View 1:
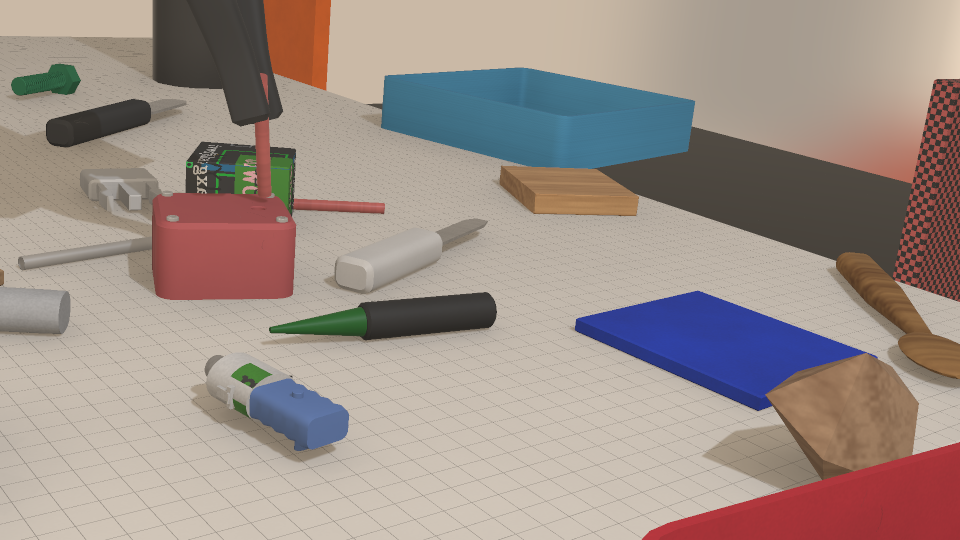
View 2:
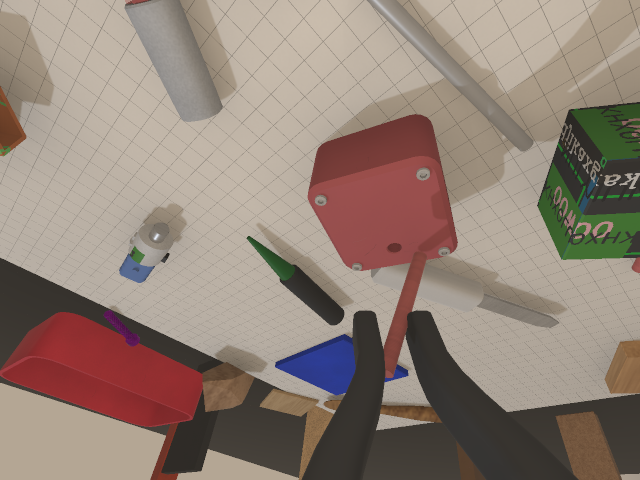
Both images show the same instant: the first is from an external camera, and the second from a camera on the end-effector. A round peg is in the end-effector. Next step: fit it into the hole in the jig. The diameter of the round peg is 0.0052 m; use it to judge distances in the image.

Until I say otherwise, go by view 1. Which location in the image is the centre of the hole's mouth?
(258, 208)
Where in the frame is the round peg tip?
(264, 194)
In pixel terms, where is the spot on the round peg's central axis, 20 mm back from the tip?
(262, 147)
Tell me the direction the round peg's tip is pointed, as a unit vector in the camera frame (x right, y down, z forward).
[-0.07, 0.83, 0.55]
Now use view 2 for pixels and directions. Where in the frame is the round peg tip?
(420, 256)
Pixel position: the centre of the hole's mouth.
(394, 248)
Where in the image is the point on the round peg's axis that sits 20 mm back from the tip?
(407, 297)
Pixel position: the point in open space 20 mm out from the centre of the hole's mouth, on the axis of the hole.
(396, 291)
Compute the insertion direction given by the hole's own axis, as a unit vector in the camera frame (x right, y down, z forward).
[0.11, -0.73, 0.68]
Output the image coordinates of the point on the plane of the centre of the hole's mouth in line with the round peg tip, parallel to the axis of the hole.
(419, 249)
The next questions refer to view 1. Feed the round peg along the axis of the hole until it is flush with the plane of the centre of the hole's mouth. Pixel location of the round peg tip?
(264, 202)
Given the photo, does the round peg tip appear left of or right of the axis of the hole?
right
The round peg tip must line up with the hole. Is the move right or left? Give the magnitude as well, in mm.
left, 2.1 mm
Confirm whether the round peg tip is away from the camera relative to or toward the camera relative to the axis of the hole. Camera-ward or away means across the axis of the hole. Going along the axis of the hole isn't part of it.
away
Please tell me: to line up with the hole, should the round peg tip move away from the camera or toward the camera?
toward
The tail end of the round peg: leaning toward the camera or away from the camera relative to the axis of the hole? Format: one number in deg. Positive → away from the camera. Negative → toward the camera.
-16
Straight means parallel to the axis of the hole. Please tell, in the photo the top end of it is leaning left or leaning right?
left
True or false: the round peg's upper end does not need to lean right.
false
